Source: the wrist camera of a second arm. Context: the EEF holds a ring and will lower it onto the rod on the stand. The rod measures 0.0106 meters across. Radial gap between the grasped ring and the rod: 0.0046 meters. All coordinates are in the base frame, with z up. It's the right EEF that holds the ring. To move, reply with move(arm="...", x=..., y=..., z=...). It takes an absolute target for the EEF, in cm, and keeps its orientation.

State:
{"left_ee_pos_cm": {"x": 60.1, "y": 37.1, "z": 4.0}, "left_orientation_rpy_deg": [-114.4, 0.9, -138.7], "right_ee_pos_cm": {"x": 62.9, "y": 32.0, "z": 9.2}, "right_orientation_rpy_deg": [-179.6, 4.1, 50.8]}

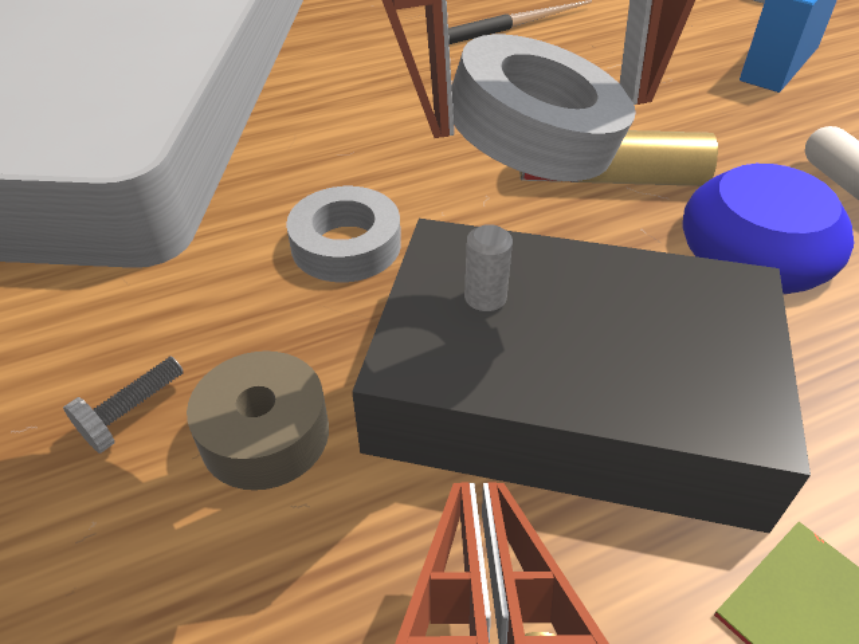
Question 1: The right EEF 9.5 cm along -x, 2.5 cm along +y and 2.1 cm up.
move(arm="right", x=53.4, y=34.5, z=11.3)
